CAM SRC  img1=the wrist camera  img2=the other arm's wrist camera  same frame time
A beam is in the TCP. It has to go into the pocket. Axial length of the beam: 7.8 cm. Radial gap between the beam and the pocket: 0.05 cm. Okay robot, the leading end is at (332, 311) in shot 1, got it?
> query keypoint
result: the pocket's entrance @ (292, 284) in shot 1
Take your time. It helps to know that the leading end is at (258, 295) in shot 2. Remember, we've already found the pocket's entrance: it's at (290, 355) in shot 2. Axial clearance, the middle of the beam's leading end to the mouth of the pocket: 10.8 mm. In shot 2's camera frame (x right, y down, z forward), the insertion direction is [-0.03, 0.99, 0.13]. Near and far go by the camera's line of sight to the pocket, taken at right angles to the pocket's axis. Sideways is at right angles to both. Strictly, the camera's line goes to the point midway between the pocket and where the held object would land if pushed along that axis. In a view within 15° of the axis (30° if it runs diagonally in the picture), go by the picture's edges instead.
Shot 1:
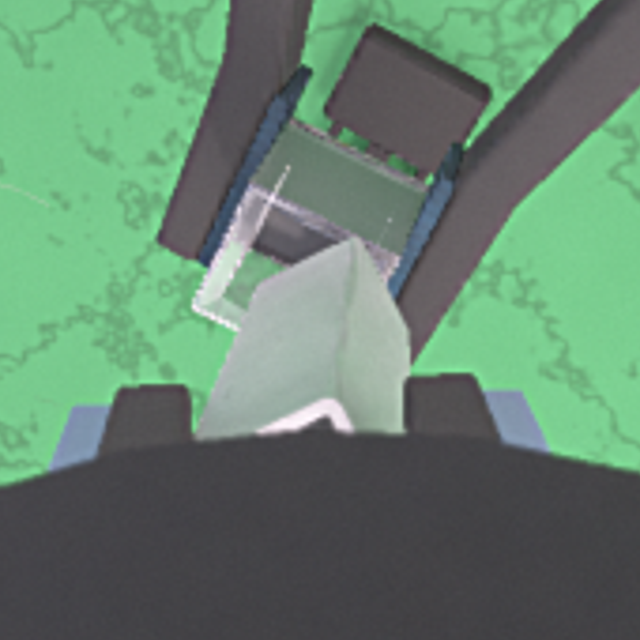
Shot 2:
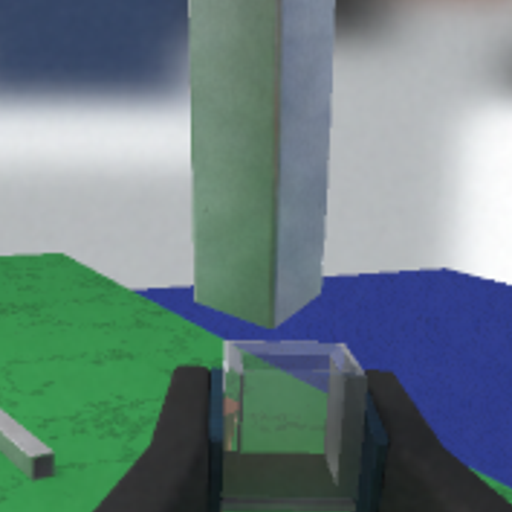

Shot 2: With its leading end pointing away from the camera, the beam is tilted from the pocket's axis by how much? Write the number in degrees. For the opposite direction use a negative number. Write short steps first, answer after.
If it were straight, the beam would be seen about 81° from end-on
It's seen about 62° from end-on
Its tail end leans 81 - 62 = 19° towards the camera, so its leading end points away from the camera
Answer: 19
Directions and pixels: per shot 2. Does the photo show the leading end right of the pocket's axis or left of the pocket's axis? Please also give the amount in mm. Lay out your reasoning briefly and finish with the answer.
Leading end at (258, 295), pocket at (290, 355)
Gap along the axis ≈ 10.8 mm
Pushed straight in, it lands at (255, 362)
Its miss has a component of 34.6 px left
Scale that way ≈ 6.14 px/mm
Offset = 34.6 / 6.14 = 5.6 mm
Answer: 5.6 mm left
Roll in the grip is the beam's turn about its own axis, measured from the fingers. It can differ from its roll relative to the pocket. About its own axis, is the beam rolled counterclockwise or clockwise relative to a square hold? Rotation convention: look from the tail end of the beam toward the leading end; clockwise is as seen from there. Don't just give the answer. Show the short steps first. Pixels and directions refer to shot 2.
Across its leading end, its midline runs from (220, 282) to (299, 309)
Square in the fingers, that would run from (235, 276) to (284, 316)
So it's rolled about 25° counterclockwise
Answer: Counterclockwise
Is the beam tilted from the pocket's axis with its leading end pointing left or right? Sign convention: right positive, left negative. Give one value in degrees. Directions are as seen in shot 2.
0
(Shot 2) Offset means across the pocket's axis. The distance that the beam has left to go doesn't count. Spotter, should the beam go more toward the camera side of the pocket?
No
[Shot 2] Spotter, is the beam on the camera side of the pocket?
Yes
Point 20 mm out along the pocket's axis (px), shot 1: (254, 358)
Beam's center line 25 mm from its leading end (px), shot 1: (323, 358)
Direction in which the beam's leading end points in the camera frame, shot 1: [0.06, -0.20, 0.98]
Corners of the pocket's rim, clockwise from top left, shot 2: (241, 343), (331, 346), (345, 368), (244, 366)
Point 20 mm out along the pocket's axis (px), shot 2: (296, 234)
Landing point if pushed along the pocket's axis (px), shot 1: (350, 273)
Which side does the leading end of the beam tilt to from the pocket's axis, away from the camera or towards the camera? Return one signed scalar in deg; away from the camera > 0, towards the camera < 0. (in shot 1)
19
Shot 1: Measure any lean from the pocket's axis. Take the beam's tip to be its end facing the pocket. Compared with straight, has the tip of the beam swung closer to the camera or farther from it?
farther
